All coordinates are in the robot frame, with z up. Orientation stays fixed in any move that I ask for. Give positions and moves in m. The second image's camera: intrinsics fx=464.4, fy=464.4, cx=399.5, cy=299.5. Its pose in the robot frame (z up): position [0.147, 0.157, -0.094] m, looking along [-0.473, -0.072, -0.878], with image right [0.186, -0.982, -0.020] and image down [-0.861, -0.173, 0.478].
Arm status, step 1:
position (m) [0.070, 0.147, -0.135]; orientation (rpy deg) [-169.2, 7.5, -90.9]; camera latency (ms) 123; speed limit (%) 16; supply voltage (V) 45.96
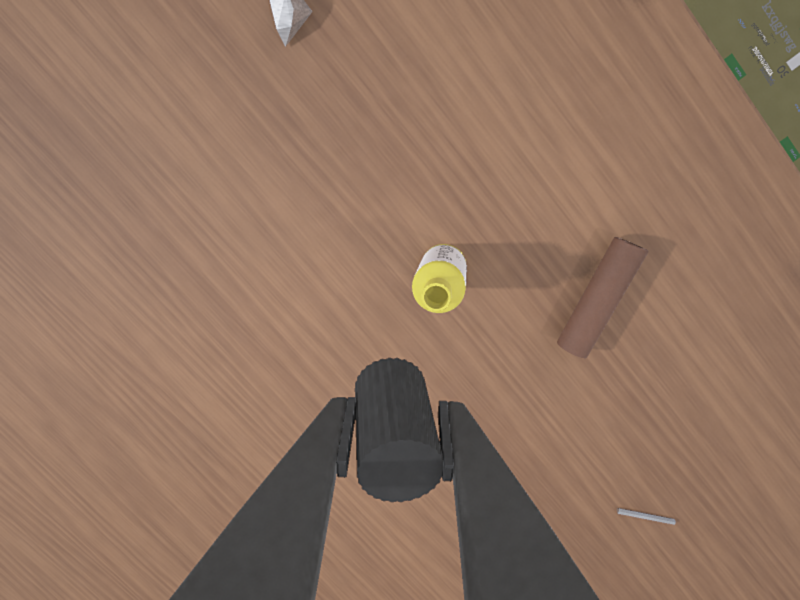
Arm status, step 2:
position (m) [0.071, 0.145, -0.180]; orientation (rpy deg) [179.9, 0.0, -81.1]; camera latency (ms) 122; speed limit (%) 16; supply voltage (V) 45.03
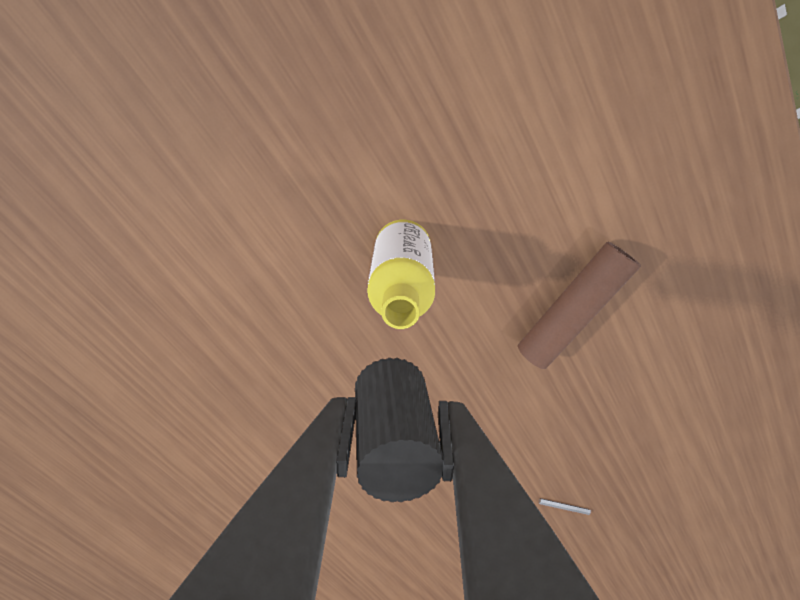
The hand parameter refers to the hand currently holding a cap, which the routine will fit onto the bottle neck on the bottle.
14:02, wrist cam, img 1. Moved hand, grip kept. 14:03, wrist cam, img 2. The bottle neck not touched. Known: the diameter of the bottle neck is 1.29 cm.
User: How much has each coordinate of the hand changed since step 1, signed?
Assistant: [0.001, -0.002, -0.045]
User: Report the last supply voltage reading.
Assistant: 45.03 V
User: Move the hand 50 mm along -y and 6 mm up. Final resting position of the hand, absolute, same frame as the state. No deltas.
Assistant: [0.071, 0.095, -0.174]
